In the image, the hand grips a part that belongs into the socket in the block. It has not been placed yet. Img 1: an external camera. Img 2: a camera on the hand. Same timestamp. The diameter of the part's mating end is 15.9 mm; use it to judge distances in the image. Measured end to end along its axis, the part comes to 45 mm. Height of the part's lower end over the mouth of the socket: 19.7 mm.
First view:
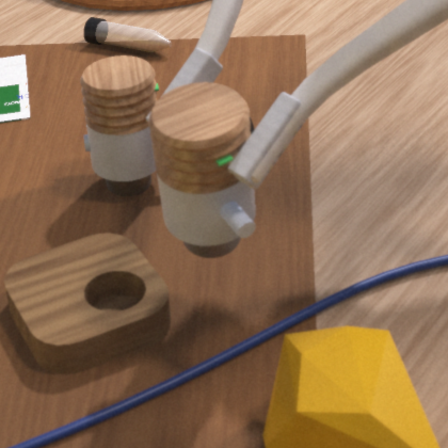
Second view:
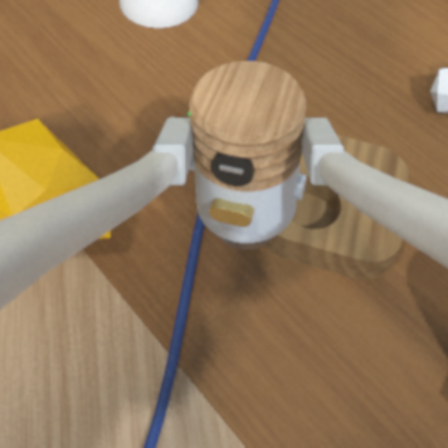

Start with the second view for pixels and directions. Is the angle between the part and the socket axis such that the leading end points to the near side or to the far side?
near side
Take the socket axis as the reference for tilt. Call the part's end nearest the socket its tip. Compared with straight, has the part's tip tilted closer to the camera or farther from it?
Closer to the camera.
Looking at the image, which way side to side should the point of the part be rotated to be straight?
Left
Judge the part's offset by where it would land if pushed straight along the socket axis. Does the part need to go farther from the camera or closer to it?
Farther from the camera, by 23.9 mm.
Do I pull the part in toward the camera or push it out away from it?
Push it out away from the camera, 23.9 mm.
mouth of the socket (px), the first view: [114, 290]
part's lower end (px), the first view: [212, 238]
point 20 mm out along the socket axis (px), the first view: [107, 236]
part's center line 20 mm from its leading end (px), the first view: [206, 184]
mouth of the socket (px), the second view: [311, 202]
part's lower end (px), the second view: [246, 224]
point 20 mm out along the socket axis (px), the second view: [322, 163]
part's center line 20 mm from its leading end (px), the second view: [246, 172]
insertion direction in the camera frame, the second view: [-0.07, 0.67, 0.74]
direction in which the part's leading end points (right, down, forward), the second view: [0.00, 0.75, 0.66]
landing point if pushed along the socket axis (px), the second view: [240, 260]
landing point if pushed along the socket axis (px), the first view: [215, 292]
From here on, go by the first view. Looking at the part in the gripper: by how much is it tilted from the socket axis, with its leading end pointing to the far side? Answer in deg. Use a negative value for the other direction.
7
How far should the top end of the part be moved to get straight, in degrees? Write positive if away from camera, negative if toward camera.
+7°
